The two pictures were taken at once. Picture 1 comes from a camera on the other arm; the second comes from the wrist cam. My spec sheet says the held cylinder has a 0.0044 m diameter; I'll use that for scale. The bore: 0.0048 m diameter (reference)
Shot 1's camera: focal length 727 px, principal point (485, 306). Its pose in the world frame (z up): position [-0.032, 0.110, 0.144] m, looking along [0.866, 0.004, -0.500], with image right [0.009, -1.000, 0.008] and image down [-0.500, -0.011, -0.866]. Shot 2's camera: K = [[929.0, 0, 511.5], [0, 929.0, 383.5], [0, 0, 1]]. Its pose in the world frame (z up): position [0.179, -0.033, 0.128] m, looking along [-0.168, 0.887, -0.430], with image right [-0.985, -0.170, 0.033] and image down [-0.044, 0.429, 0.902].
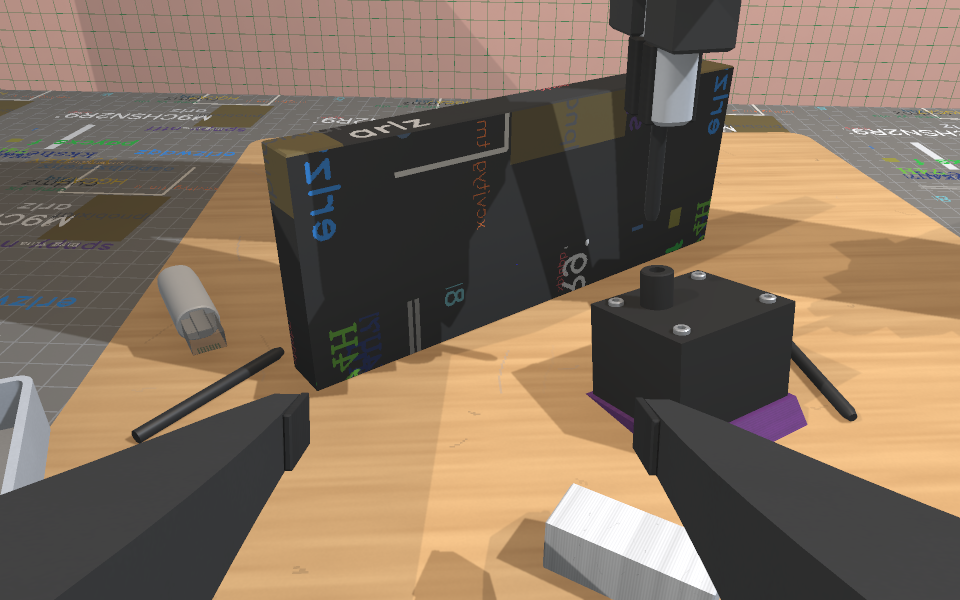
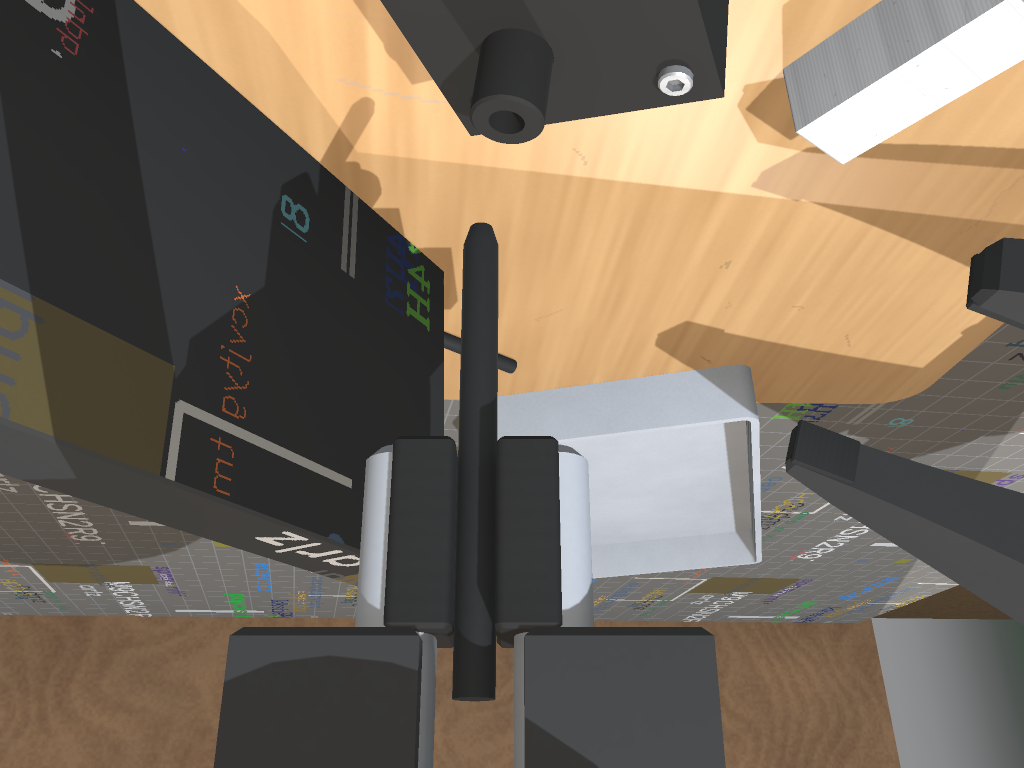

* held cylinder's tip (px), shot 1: (651, 219)
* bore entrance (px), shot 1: (657, 269)
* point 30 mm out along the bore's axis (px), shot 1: (658, 169)
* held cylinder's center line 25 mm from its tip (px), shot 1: (658, 134)
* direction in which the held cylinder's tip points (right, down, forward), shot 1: [0.02, 0.88, 0.48]
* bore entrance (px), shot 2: (506, 122)
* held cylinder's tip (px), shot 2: (481, 228)
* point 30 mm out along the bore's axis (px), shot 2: (474, 329)
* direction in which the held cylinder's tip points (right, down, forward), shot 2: [0.00, -0.91, 0.41]
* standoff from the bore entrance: 15.4 mm
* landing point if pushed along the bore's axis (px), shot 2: (497, 128)
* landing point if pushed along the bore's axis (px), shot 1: (650, 269)
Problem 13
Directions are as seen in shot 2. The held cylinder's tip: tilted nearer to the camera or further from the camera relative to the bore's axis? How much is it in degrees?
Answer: further, 3 deg
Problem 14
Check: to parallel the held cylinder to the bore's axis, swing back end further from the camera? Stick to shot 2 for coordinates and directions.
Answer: yes
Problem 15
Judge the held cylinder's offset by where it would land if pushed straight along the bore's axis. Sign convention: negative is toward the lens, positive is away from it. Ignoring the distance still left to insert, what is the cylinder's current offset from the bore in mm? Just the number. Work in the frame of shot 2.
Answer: 1.6
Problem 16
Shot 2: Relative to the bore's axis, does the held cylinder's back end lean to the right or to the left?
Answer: right
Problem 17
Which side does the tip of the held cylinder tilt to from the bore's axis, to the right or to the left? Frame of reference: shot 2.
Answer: left
